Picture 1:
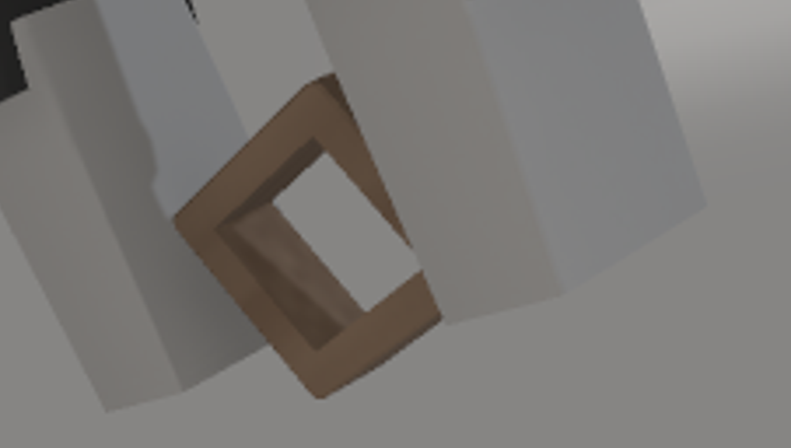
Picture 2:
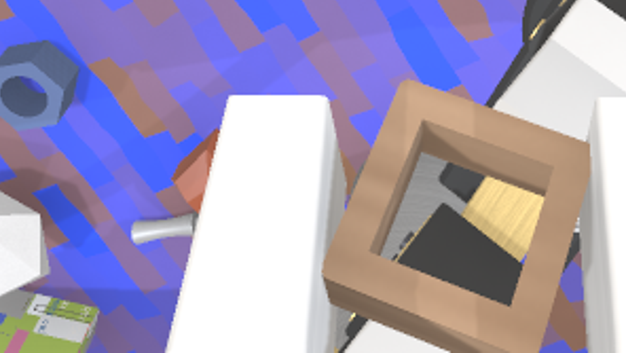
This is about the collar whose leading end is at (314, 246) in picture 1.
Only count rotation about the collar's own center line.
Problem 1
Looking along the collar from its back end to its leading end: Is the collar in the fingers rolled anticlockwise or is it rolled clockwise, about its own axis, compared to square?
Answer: Clockwise

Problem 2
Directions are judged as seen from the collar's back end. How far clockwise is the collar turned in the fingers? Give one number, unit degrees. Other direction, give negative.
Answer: +19.6

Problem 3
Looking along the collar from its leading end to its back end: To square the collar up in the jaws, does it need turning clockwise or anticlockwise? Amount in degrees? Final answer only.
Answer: 19.6° clockwise

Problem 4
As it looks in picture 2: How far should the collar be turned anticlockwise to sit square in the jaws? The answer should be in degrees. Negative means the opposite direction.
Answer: +19.6
